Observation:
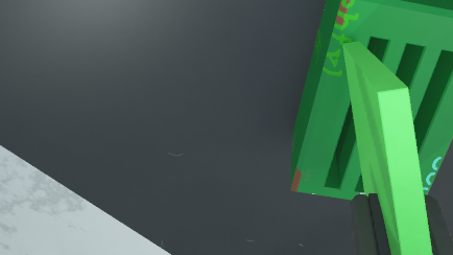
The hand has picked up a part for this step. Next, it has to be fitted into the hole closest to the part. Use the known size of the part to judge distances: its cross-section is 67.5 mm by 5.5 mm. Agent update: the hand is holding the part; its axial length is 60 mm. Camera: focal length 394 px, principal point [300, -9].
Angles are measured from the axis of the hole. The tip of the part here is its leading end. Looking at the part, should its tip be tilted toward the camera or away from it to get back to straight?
toward
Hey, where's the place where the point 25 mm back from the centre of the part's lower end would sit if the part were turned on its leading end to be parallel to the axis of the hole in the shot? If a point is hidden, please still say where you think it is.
[379, 211]
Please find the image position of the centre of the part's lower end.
[365, 143]
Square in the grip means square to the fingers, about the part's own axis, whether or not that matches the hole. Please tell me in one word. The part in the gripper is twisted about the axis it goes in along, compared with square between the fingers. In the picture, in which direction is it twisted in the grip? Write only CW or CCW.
CCW
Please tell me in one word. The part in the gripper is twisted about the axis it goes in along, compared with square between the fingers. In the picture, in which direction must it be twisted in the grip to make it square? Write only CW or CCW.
CW
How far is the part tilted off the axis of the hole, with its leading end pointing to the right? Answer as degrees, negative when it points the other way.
-4
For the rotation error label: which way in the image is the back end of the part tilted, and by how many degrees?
Right, 4°
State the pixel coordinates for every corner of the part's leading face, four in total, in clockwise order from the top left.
[342, 43], [358, 40], [388, 242], [372, 245]
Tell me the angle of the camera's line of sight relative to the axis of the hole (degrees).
41
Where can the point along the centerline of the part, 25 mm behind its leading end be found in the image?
[380, 180]
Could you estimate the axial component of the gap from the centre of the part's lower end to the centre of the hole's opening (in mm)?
12.6
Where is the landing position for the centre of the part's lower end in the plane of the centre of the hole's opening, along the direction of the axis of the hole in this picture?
[360, 117]
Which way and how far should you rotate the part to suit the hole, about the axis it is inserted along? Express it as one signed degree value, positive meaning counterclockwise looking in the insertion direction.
-20°
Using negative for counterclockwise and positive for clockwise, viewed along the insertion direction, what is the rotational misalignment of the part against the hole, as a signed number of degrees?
-20°
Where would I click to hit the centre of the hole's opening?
[353, 120]
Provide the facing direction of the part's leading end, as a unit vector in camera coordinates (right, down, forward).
[0.00, -0.01, 1.00]
